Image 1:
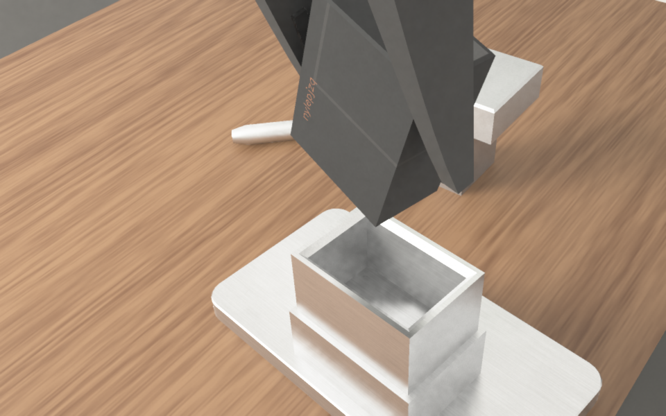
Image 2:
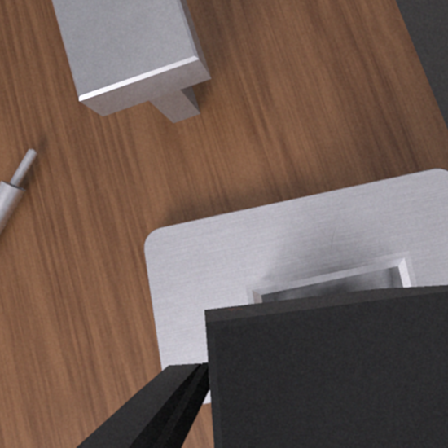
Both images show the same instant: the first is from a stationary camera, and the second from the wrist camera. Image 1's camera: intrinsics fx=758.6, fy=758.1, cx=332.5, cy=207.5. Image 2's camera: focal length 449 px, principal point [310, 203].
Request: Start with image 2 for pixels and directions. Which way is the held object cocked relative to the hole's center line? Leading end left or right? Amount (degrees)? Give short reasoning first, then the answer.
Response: Leading end at [299, 353]
50 mm back along its center line: [393, 408]
If it were straight, that would be at [262, 439]
The difference has a component of 131.4 px right
At about 9.37 px/mm, that's 131.4 / 9.37 = 14.0 mm
Its back end leans asin(14.0 / 50) = 16° that way, so its leading end points left
=> 16° left

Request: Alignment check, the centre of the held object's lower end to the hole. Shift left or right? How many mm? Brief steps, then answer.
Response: Leading end at [299, 353], hole at [339, 326]
Gap along the axis ≈ 33.9 mm
Pushed straight in, it lands at [308, 332]
Its miss has a component of 30.6 px left
Scale that way ≈ 3.46 px/mm
Offset = 30.6 / 3.46 = 8.8 mm
=> 8.8 mm right

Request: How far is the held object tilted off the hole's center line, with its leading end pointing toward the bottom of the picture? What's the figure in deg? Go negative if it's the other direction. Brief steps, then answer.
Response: Leading end at [299, 353]
50 mm back along its center line: [393, 408]
If it were straight, that would be at [262, 439]
The difference has a component of 27.5 px toward the top of the picture
At about 9.94 px/mm, that's 27.5 / 9.94 = 2.8 mm
Its back end leans asin(2.8 / 50) = 3° that way, so its leading end points toward the bottom of the picture
=> 3

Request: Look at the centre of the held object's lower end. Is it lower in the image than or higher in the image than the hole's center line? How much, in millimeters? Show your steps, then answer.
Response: Leading end at [299, 353], hole at [339, 326]
Gap along the axis ≈ 33.9 mm
Pushed straight in, it lands at [308, 332]
Its miss has a component of 5.9 px toward the bottom of the picture
Scale that way ≈ 3.56 px/mm
Offset = 5.9 / 3.56 = 1.7 mm
=> 1.7 mm lower

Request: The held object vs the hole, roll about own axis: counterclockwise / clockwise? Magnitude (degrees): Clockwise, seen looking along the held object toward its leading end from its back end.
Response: 5° clockwise

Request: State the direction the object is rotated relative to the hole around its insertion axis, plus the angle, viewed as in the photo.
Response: clockwise, 5°

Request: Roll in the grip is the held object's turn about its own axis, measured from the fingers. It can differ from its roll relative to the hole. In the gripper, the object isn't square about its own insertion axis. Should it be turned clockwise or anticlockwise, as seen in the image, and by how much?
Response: clockwise, 3°

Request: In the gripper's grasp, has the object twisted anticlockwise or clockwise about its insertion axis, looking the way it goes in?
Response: Anticlockwise

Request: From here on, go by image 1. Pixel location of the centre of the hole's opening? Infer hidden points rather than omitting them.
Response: [385, 263]

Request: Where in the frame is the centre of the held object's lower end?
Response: [362, 164]

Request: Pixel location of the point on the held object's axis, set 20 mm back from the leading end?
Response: [376, 116]

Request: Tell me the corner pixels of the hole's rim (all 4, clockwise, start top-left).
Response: [307, 253], [366, 211], [467, 273], [408, 324]

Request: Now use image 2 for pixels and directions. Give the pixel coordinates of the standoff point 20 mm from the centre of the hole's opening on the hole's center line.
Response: [339, 336]

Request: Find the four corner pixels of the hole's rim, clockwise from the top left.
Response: [259, 295], [399, 265], [421, 359], [277, 389]

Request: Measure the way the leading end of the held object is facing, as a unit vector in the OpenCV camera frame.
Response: [-0.23, 0.20, 0.95]

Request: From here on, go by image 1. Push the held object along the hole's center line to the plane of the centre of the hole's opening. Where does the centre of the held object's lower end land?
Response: [364, 248]

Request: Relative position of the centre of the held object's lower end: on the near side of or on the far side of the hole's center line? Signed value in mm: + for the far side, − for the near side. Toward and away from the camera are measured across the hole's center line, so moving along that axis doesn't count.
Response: 6.3

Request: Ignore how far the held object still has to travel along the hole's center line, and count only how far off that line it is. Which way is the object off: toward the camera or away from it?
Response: Away from the camera, 6.3 mm.
